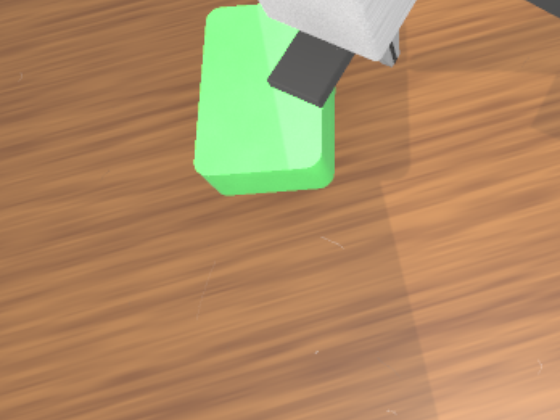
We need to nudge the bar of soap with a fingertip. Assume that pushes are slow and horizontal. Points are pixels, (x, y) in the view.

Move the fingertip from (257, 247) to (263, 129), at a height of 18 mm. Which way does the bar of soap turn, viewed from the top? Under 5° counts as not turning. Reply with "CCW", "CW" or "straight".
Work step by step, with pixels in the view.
In the view, it goes mostly up.
The center of mass is at (269, 96). Projected to the push's height, it's at (265, 90).
The push's line passes through the center of mass.
Pushing up, through the center of mass, slides it with almost no turn.
Answer: straight
